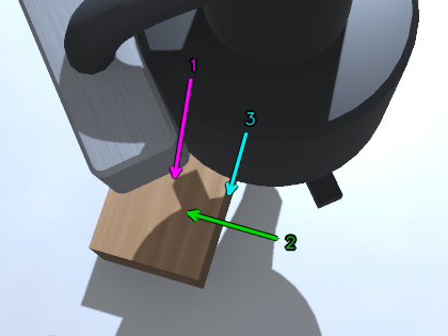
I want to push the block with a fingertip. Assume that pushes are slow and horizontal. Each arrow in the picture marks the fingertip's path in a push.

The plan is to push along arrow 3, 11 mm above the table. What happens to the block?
It slides, and turns clockwise by about 25° (seen from above).

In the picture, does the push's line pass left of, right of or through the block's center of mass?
Right of it

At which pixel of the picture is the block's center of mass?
[168, 208]

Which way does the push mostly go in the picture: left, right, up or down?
down

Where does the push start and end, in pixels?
From [246, 133] to [229, 193]
